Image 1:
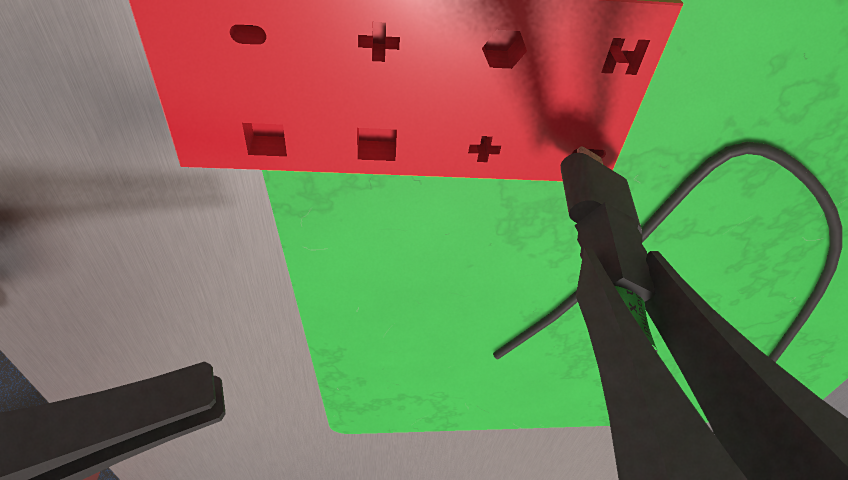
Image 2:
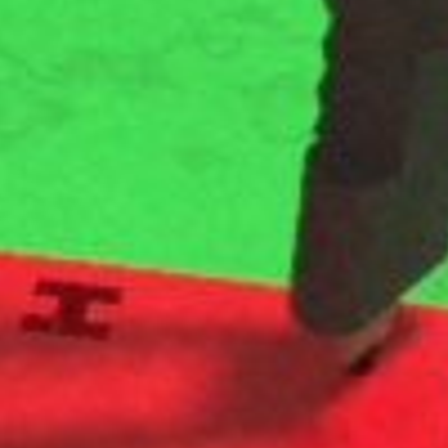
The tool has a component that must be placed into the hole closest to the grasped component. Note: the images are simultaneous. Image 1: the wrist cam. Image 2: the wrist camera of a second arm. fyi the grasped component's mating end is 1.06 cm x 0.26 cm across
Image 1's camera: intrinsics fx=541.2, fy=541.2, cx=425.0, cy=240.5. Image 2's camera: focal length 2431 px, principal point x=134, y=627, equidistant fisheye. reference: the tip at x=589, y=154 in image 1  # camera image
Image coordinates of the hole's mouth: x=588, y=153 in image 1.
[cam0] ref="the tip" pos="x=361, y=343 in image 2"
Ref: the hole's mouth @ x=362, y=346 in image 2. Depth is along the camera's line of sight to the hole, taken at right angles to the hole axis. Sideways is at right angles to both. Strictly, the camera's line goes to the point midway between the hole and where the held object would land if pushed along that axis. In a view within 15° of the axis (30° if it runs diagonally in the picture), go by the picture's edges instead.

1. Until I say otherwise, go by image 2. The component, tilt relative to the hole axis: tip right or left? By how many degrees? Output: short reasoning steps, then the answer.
Tip at x=361, y=343
30 mm back along its center line: x=389, y=148
If it were straight, that would be at x=379, y=135
The difference has a component of 11.1 px right
At about 8.73 px/mm, that's 11.1 / 8.73 = 1.3 mm
Its rear end leans asin(1.3 / 30) = 2° that way, so its tip points left
Answer: left, 2°
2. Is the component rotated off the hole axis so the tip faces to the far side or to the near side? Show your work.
Tip at x=361, y=343
30 mm back along its center line: x=389, y=148
If it were straight, that would be at x=379, y=135
The difference has a component of 11.0 px to the near side
At about 4.54 px/mm, that's 11.0 / 4.54 = 2.4 mm
Its rear end leans asin(2.4 / 30) = 5° that way, so its tip points to the far side
Answer: far side
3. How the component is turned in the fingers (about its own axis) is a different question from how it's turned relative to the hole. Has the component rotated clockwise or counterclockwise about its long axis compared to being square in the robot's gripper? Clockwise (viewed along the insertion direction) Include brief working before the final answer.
Across its tip, its midline runs from x=353, y=339 to x=369, y=348
Square in the fingers, that would run from x=351, y=342 to x=371, y=345
So it's rolled about 32° clockwise
Answer: clockwise
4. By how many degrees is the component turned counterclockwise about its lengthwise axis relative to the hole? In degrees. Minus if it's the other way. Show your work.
Across its tip, its midline runs from x=353, y=339 to x=369, y=348
Matched to the hole, that would run from x=351, y=342 to x=371, y=345
So it's rolled about 28° clockwise
Answer: -28
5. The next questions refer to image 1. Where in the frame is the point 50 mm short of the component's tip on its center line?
x=616, y=266
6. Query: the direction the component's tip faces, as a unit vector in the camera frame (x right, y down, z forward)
[0.04, -0.76, 0.65]
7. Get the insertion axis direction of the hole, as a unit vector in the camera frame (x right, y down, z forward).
[-0.04, -0.73, 0.68]
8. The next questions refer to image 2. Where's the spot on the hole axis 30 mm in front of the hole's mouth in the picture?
x=381, y=138
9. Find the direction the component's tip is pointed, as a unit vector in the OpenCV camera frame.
[-0.04, 0.67, 0.74]
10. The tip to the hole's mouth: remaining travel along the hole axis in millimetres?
0.4 mm
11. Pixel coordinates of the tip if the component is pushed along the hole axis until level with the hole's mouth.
x=361, y=346
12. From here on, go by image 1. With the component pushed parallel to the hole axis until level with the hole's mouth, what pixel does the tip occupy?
x=589, y=153
